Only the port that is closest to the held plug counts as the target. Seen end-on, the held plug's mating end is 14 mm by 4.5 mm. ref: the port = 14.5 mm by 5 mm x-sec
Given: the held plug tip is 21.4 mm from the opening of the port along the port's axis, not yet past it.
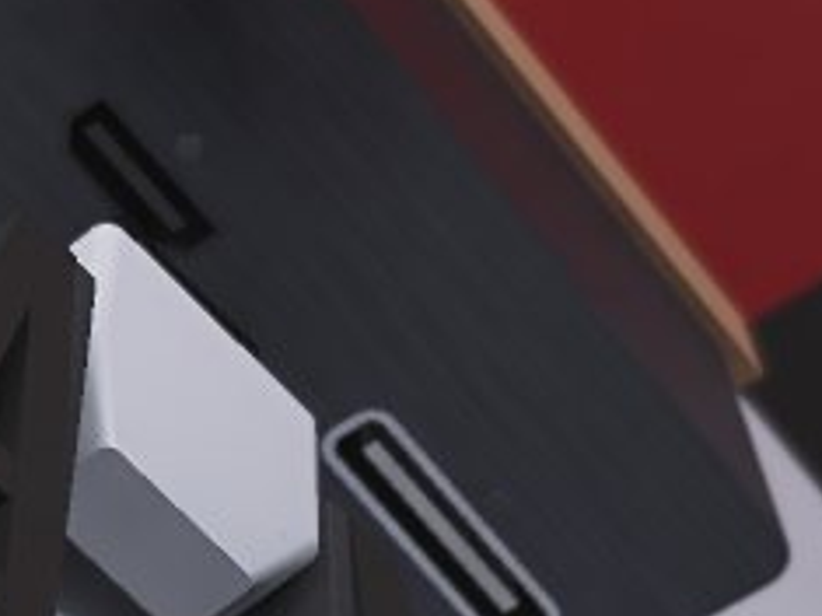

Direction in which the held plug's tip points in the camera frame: [0.09, -0.37, 0.93]
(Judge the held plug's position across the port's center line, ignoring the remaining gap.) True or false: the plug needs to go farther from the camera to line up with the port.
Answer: True
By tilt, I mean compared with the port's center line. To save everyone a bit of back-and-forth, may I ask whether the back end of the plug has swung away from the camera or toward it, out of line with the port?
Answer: Toward
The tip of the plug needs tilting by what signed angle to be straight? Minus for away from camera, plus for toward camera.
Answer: +2°
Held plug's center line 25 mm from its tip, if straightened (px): x=152, y=514
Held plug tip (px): x=166, y=298
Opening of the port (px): x=135, y=182
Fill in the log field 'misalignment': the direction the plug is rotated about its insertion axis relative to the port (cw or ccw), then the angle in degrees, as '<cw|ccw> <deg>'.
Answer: ccw 5
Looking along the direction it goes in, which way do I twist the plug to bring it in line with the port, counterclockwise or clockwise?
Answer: Twist it 5° clockwise.
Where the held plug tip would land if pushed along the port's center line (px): x=176, y=156
